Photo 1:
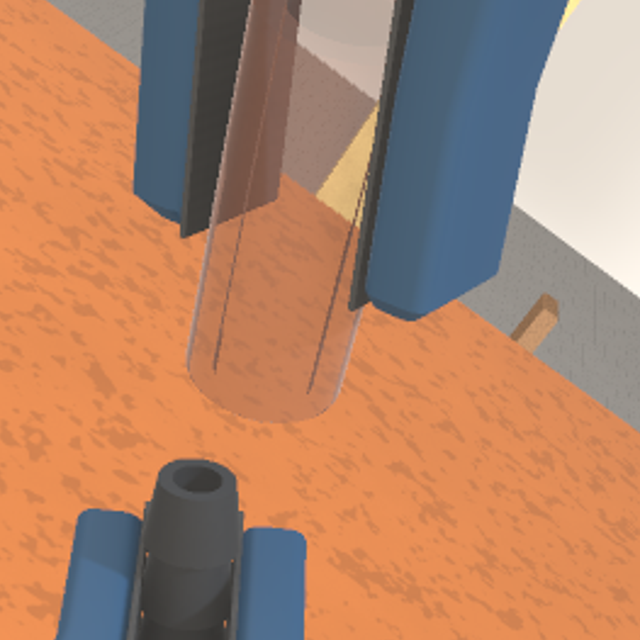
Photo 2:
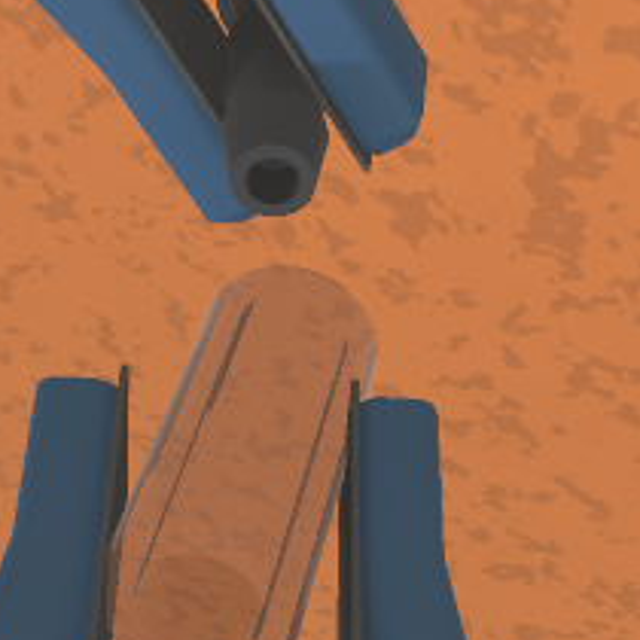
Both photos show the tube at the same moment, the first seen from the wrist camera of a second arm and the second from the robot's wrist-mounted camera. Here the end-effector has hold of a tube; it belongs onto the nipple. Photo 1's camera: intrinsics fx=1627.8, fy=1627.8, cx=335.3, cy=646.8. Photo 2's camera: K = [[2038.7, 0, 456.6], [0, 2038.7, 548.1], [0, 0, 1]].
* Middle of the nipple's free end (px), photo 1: [197, 479]
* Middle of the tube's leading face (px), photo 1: [263, 371]
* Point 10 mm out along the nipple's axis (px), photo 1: [207, 381]
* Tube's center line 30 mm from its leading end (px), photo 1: [329, 85]
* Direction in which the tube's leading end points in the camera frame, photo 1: [-0.21, 0.65, 0.73]
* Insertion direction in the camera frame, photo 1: [-0.14, 0.79, 0.60]
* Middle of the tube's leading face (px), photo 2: [291, 340]
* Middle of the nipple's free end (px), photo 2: [272, 181]
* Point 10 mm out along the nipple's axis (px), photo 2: [269, 254]
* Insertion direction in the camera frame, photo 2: [-0.04, -0.71, 0.70]
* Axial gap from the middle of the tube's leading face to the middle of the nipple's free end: 5.5 mm
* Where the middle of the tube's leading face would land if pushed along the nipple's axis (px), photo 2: [293, 300]
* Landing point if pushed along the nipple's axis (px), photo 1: [257, 422]

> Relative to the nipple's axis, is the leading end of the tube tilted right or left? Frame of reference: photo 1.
Left

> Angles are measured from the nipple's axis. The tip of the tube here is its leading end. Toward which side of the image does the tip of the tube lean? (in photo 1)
Left

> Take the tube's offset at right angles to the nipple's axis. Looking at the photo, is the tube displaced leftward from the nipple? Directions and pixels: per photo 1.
No

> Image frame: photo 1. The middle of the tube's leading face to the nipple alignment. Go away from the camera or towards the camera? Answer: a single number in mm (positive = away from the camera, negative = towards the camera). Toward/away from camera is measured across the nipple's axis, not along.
-11.5

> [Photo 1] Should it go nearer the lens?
Yes

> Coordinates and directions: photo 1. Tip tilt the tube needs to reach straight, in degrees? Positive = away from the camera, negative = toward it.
-10.9°

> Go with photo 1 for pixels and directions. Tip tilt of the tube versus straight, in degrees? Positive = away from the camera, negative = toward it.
+10.9°
